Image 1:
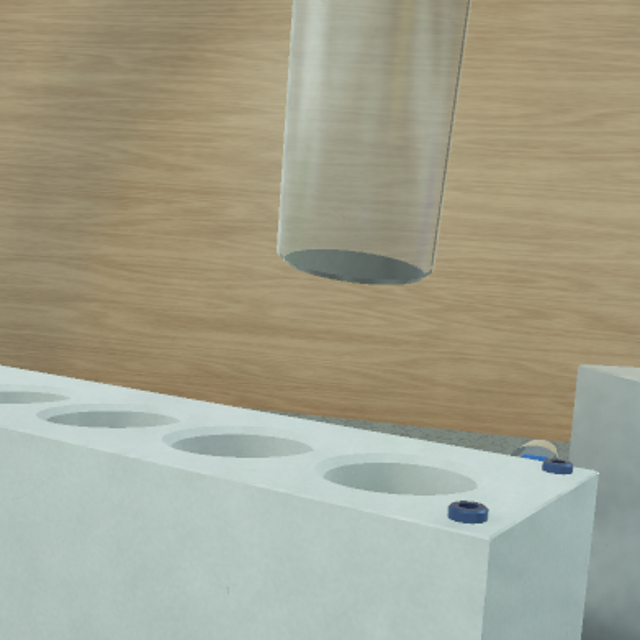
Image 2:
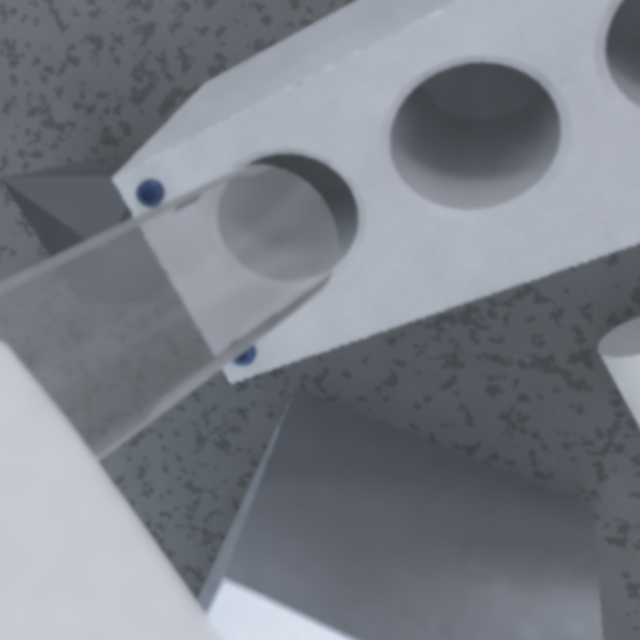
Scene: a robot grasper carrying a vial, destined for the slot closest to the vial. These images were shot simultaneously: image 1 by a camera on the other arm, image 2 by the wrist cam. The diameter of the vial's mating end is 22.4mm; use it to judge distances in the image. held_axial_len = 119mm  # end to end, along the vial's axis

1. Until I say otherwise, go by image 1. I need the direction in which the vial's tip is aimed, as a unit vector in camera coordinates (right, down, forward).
[-0.14, 0.92, 0.37]
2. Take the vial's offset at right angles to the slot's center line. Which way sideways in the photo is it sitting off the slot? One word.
left
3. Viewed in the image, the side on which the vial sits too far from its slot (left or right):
Left
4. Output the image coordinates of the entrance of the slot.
[401, 472]
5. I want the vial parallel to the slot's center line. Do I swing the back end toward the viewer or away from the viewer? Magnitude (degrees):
away, 13.9 deg
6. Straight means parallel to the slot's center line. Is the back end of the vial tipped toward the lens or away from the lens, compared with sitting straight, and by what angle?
Toward the lens, 13.9°
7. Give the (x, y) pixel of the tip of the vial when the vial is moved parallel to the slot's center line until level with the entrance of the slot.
[342, 472]
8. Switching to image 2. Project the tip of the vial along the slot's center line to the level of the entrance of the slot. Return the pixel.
[300, 173]
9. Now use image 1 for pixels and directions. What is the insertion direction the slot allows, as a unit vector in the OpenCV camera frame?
[-0.08, 0.99, 0.14]
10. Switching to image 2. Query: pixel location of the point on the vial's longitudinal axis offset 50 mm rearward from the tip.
[75, 354]
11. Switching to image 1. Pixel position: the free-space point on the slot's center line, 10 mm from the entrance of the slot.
[406, 407]
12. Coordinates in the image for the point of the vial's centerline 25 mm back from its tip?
[374, 79]
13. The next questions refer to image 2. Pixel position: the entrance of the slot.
[284, 221]
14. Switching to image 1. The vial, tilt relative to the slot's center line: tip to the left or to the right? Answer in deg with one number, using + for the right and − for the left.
-2.8
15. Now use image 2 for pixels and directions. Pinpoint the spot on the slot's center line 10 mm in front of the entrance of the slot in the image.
[273, 242]
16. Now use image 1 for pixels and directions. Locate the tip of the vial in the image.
[355, 265]
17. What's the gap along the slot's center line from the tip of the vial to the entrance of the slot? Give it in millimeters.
30.3 mm
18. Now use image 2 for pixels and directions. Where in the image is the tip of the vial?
[264, 238]
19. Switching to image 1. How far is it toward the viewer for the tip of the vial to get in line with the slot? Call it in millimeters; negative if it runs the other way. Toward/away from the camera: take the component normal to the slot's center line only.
-2.4
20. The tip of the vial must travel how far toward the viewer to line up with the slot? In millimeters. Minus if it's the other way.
-2.4
